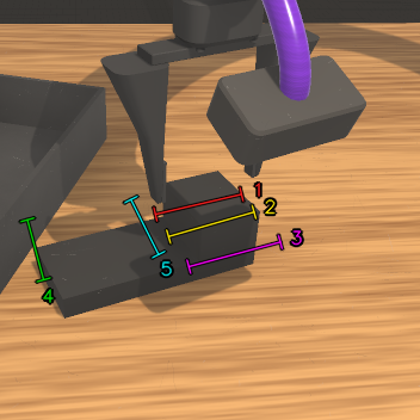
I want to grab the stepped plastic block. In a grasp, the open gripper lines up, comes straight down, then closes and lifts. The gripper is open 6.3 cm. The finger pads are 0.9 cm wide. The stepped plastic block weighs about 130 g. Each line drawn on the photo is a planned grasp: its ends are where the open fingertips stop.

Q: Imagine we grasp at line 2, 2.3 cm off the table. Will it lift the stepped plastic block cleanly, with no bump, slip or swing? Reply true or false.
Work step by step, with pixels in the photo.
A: Open fingertips: (168, 236) and (254, 212)
Way in: clear.
The fingers overlap it by 1.8 cm from their tips.
Width at the pads: 3.9 cm
Once gripped, the pads press on it head-on.
Weight: about 130 g
Center of mass: (169, 240), 2.9 cm horizontally from the middle of where it's gripped
The pads can hold that.
Answer: true
